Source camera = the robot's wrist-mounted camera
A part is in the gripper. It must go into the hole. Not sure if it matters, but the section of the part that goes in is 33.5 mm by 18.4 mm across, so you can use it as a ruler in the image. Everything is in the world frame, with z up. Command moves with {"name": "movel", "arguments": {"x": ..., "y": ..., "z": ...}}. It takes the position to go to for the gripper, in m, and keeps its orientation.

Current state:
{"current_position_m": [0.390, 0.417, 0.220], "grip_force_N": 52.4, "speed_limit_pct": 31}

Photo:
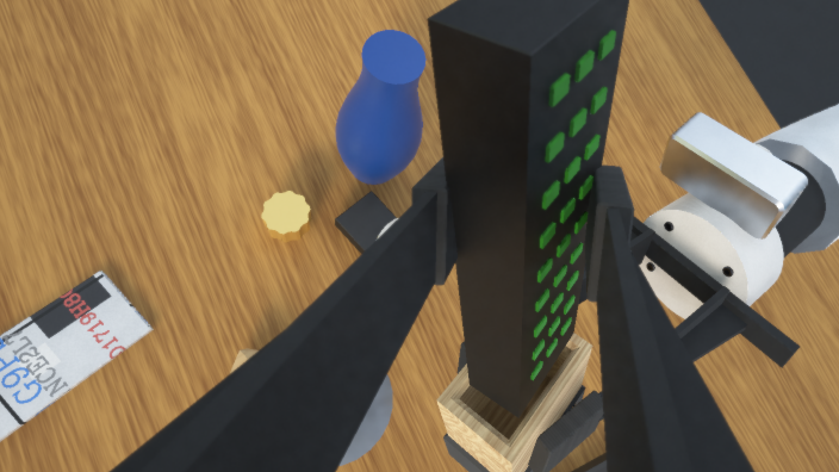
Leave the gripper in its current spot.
{"name": "movel", "arguments": {"x": 0.390, "y": 0.417, "z": 0.220}}
